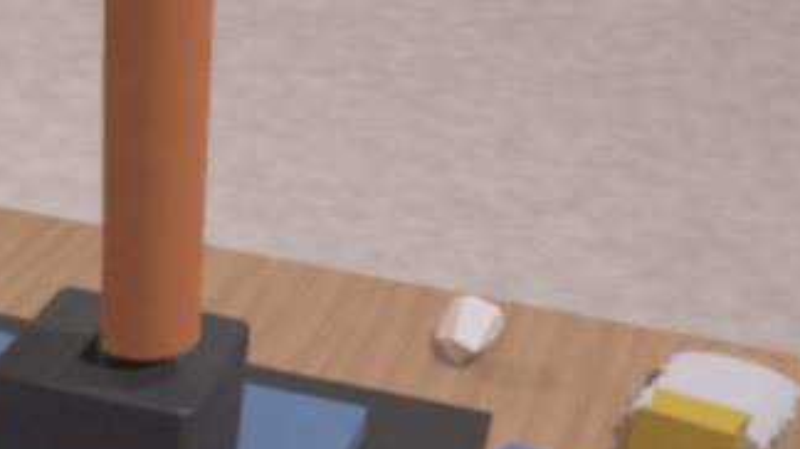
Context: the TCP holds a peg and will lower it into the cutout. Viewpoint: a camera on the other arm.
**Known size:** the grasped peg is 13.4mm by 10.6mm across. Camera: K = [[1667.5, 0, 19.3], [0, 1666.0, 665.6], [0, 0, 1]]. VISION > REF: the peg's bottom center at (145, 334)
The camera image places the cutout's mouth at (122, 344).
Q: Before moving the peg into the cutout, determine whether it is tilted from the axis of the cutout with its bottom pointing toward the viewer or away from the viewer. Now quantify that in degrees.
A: toward, 1°

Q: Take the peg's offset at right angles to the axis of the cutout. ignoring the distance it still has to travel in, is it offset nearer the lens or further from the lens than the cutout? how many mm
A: nearer the lens, 5.3 mm

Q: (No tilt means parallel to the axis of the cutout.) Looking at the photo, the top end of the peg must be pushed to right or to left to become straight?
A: right

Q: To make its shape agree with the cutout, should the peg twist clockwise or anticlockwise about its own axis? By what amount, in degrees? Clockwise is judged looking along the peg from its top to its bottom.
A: clockwise, 2°

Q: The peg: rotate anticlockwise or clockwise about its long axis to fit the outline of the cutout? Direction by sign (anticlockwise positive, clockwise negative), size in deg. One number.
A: -2
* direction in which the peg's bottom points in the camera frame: [0.02, 0.80, 0.60]
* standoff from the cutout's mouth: 4.3 mm
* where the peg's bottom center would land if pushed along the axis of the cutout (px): (143, 365)
